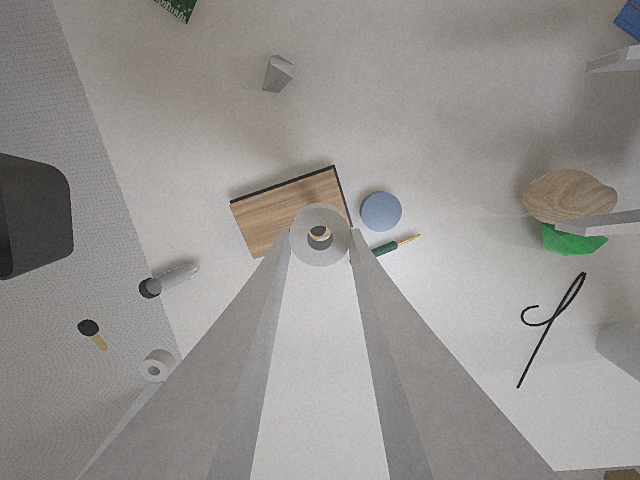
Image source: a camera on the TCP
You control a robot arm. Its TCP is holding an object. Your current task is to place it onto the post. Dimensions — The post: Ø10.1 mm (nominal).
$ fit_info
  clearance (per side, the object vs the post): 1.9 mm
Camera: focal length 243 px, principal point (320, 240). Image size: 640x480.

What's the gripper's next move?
Shift the object 1 mm left. Then push it straight on.

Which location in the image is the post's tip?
(317, 228)

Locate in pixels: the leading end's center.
(320, 229)

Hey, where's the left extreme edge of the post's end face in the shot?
(309, 228)

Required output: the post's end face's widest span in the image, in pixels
16 px

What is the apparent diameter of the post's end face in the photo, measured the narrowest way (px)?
16 px

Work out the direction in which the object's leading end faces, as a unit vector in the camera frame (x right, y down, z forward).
[0.00, -0.32, 0.95]

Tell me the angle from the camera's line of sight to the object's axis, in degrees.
16.0 degrees

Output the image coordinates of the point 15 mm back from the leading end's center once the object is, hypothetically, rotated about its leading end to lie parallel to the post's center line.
(320, 237)

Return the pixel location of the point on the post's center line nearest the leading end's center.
(317, 231)
